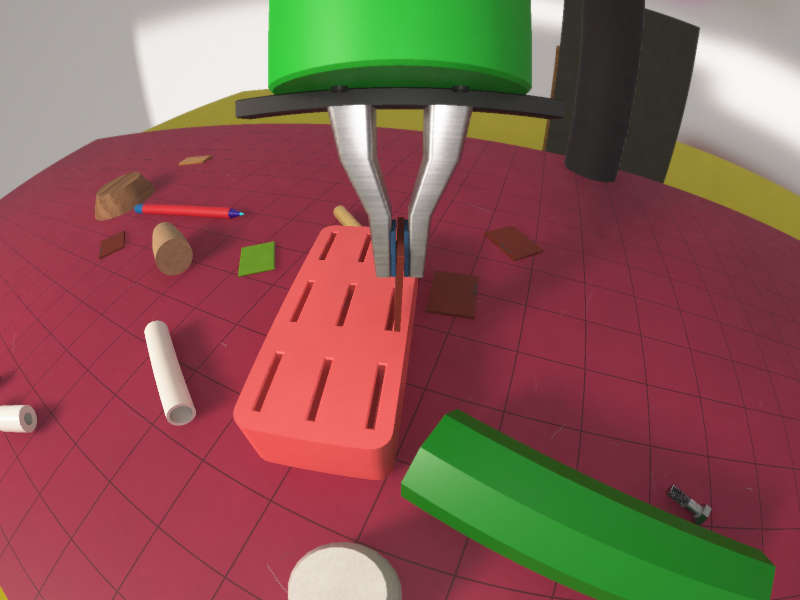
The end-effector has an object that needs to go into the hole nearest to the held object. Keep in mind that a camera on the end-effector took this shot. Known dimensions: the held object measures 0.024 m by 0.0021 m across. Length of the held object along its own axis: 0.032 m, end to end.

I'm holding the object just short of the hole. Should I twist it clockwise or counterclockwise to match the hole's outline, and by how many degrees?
Clockwise, 7 degrees.
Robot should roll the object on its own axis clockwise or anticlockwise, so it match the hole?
clockwise
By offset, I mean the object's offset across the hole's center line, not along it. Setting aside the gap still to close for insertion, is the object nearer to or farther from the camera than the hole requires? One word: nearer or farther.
nearer
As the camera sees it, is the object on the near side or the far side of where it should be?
the near side
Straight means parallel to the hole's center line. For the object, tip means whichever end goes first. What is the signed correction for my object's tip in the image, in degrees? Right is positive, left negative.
3°
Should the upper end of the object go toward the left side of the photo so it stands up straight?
Yes
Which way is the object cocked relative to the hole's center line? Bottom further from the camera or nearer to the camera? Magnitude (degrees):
0°
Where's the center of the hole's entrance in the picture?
(393, 306)
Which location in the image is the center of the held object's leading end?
(397, 308)
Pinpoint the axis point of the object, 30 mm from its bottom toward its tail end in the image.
(400, 239)
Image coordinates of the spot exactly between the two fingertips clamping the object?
(400, 267)
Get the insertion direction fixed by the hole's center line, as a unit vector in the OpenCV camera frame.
[0.00, 0.74, 0.67]
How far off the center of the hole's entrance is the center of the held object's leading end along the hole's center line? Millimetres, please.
4 mm
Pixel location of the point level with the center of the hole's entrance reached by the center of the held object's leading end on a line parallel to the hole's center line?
(397, 315)
